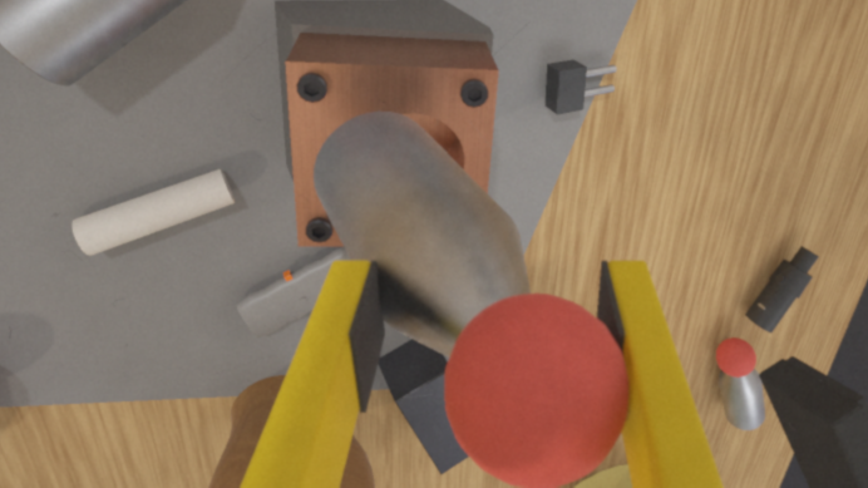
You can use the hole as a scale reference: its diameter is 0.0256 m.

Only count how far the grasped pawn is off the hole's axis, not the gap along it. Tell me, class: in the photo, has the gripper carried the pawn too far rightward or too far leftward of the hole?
It has carried it too far leftward.
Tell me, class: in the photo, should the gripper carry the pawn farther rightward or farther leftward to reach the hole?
It should carry it farther rightward.
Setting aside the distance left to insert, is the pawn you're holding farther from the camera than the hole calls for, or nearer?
Nearer
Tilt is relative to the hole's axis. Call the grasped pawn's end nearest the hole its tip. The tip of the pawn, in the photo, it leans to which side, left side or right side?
left
